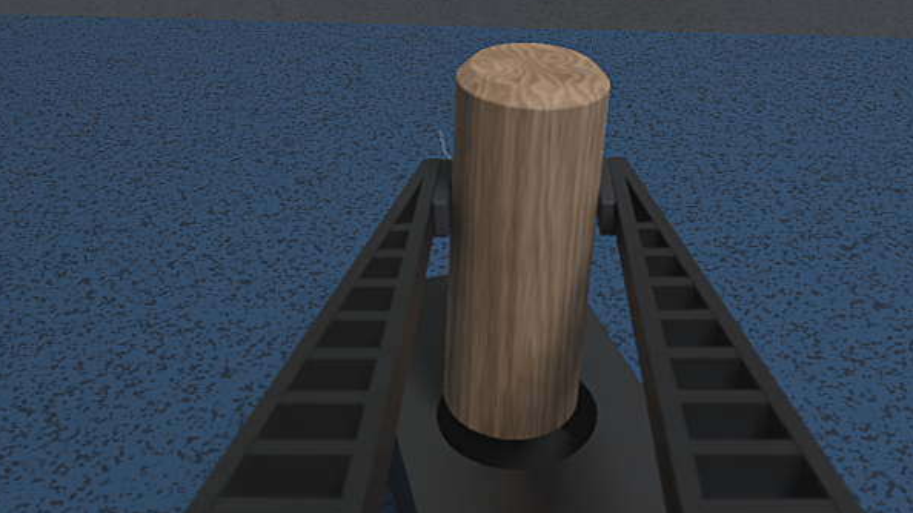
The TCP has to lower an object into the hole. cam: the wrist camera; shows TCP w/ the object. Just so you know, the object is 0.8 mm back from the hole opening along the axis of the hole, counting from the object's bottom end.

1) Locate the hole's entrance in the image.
[516, 410]

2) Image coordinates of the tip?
[509, 400]

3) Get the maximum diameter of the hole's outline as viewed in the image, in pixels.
161 px

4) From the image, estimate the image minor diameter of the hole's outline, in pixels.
109 px

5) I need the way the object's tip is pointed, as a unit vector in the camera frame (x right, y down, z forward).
[-0.05, 0.92, 0.39]

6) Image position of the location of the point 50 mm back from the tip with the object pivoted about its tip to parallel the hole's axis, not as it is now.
[504, 133]

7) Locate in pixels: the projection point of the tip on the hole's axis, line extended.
[516, 406]

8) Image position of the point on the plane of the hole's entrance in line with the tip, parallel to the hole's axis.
[509, 404]

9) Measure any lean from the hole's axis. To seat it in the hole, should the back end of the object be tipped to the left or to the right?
left

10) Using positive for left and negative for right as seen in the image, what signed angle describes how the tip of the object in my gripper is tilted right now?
4°

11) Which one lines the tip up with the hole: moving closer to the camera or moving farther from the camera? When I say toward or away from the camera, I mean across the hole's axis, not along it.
closer

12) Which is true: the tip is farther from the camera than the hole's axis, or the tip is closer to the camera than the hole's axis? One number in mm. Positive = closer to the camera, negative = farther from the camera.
-2
